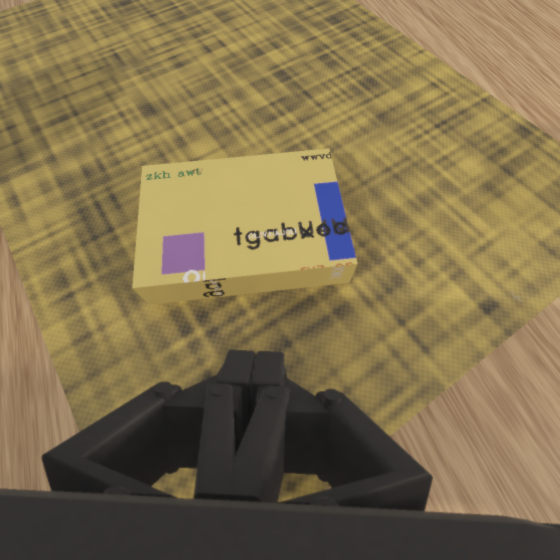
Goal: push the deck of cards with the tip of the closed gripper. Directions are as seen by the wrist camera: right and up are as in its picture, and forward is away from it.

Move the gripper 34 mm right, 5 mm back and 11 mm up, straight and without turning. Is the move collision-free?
Yes.

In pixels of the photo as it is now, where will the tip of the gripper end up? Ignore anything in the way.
[360, 351]

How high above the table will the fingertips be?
21 mm

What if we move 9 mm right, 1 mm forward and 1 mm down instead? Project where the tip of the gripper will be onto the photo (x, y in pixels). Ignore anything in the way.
[281, 383]
